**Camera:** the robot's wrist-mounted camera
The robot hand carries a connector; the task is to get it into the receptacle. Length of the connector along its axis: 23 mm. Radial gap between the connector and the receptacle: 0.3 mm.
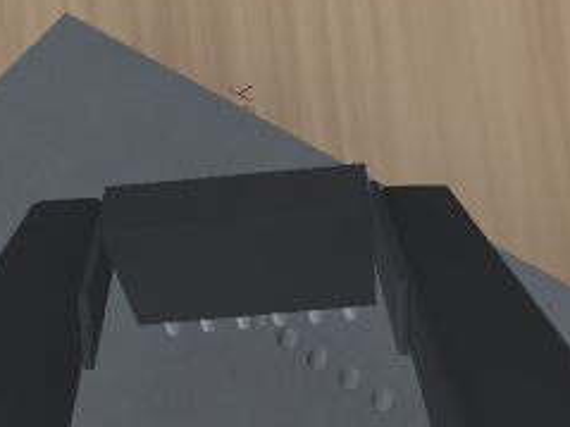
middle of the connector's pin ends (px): (262, 320)
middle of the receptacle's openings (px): (302, 347)
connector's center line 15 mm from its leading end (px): (245, 246)
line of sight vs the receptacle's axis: 22°
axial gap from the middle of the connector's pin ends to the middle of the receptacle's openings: 2.3 mm
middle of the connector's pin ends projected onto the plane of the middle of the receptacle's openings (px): (262, 330)
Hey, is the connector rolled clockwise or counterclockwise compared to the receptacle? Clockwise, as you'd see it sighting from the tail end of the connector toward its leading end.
counterclockwise
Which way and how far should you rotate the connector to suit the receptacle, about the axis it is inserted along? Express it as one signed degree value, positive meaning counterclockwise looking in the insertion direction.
-35°
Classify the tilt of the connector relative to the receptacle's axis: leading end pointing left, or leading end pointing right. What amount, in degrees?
right, 5°
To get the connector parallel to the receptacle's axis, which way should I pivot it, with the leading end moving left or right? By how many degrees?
left, 5°
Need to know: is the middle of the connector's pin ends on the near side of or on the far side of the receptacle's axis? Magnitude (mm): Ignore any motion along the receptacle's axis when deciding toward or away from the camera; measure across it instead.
far side, 1.4 mm
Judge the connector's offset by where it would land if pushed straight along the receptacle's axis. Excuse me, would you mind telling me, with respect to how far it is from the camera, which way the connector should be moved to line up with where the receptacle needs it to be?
Nearer the camera
